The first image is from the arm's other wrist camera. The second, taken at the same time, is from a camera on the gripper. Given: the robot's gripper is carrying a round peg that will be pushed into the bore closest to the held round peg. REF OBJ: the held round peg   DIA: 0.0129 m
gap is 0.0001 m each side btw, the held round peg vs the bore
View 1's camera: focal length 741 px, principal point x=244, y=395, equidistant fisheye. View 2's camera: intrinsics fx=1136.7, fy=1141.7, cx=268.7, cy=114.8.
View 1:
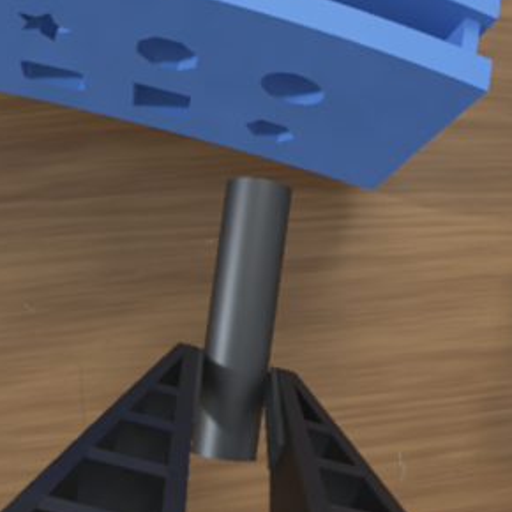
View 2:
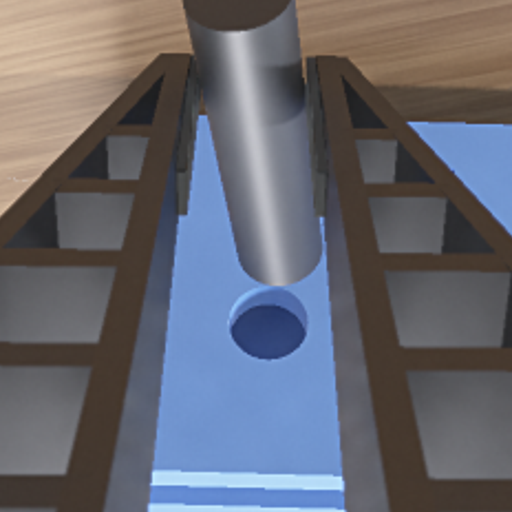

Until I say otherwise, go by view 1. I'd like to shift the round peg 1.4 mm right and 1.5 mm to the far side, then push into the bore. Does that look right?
No. That move goes the wrong way. Tilt the round peg's rear end 6.3° left and 5.4° to the near side, pivoting on its tip. Move the round peg 1.4 mm right and 1.5 mm to the near side. Then push it straight in.

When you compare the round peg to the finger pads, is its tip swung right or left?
Left
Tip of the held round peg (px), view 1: x=259, y=186
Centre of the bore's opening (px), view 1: x=292, y=89
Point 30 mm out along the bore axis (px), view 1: x=257, y=224
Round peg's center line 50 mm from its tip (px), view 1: x=225, y=441
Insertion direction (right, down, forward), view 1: [0.24, -0.97, 0.06]
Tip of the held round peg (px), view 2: x=280, y=248
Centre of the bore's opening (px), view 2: x=268, y=322
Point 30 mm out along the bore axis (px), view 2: x=272, y=231
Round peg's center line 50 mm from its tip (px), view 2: x=240, y=9
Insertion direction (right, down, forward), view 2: [-0.02, 0.58, 0.81]
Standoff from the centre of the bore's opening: 22.0 mm
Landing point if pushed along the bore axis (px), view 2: x=276, y=313
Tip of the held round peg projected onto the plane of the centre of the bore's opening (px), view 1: x=284, y=90
